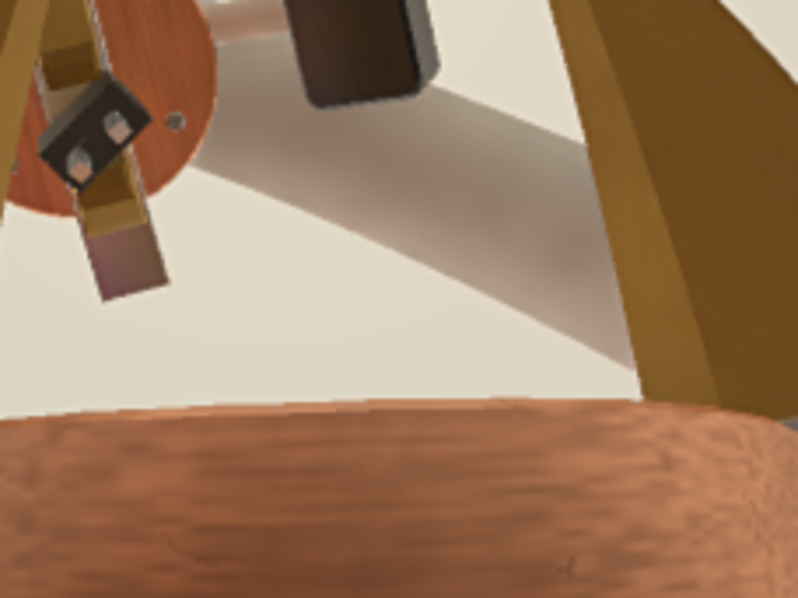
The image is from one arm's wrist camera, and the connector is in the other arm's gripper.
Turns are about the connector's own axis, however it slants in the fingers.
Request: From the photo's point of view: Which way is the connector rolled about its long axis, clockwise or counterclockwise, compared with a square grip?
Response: counterclockwise
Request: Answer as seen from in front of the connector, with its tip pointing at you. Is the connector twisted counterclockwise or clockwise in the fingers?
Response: counterclockwise
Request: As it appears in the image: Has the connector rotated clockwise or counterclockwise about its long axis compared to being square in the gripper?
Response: counterclockwise
